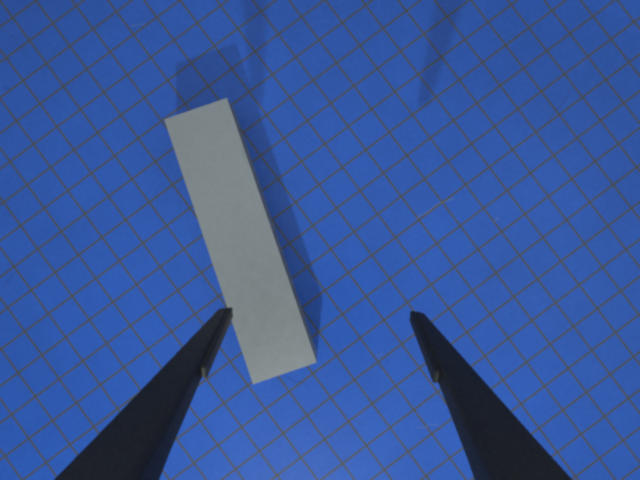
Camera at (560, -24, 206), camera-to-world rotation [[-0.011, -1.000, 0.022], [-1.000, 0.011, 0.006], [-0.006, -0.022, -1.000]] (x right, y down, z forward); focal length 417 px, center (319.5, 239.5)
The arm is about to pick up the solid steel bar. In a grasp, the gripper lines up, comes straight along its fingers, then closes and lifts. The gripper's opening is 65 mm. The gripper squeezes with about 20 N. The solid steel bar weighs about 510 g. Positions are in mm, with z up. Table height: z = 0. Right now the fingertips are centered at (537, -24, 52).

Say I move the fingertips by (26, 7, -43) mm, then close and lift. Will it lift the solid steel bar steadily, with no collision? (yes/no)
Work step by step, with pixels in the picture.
Open fingertips: (236, 243) and (374, 246)
Their height above the table: 8 mm
Way in: a finger hits the solid steel bar at (231, 253).
Answer: no

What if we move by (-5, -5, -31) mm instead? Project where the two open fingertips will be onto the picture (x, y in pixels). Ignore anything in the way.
(260, 311) and (407, 314)

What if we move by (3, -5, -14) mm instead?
(251, 299) and (413, 303)

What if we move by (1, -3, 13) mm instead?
(232, 314) and (425, 318)

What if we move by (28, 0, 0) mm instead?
(232, 236) and (408, 240)

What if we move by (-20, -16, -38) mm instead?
(286, 343) and (428, 346)

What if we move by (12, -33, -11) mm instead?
(321, 276) and (485, 279)

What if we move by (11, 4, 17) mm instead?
(208, 286) and (406, 290)
